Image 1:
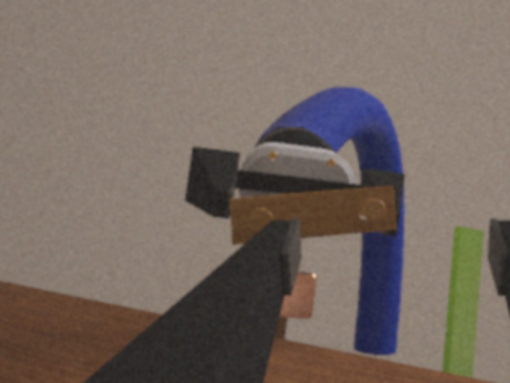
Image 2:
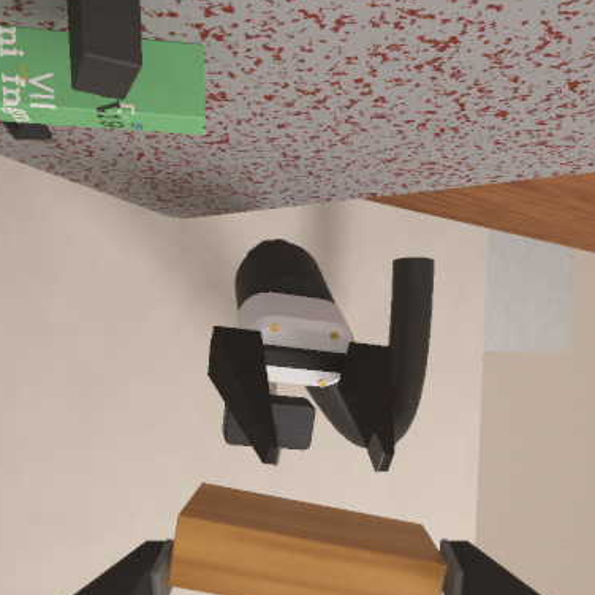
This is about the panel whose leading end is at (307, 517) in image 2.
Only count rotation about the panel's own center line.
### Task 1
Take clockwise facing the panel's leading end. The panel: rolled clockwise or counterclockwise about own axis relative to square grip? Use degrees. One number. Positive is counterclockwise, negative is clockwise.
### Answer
11.1
